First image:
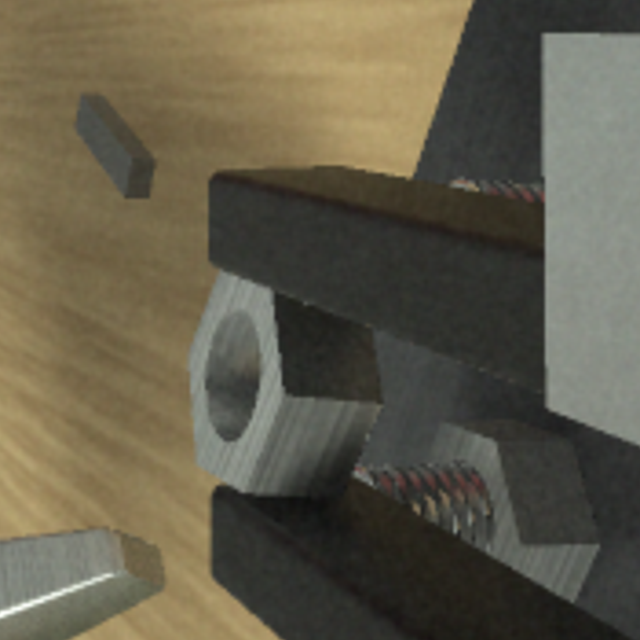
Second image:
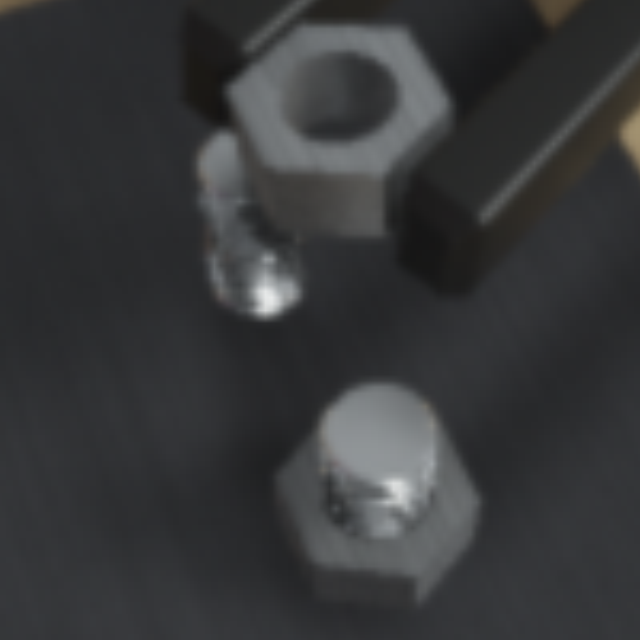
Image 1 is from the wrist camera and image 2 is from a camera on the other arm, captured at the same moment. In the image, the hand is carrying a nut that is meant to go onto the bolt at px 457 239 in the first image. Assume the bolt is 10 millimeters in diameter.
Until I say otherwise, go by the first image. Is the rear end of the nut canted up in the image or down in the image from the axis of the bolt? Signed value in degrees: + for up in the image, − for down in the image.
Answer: +5
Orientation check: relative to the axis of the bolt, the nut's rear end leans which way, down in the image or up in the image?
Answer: Up
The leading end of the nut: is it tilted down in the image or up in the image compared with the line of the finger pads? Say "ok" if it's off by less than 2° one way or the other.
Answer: Down
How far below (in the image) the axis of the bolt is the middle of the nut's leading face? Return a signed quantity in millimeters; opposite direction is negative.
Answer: +11.5
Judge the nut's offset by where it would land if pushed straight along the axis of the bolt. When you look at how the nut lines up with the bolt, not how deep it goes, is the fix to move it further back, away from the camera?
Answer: No
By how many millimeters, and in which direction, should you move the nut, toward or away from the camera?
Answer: 2.6 mm toward the camera
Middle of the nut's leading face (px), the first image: [328, 382]
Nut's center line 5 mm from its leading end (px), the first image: [272, 377]
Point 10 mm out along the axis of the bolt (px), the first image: [349, 235]
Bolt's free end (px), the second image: [251, 161]
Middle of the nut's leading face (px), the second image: [343, 162]
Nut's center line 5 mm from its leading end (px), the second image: [340, 124]
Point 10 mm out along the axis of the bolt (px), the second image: [247, 93]
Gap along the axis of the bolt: 10.6 mm
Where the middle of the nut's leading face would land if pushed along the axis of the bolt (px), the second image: [342, 232]
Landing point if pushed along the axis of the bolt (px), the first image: [444, 382]
